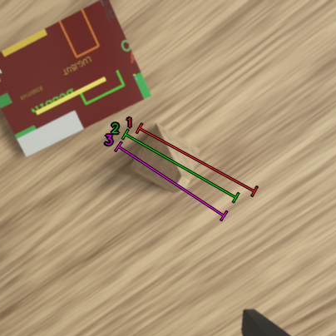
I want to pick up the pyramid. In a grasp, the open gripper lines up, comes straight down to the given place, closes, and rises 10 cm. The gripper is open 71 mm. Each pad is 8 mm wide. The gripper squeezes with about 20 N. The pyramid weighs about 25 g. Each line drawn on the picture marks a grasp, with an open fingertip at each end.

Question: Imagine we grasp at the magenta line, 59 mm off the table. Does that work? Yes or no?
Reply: Yes
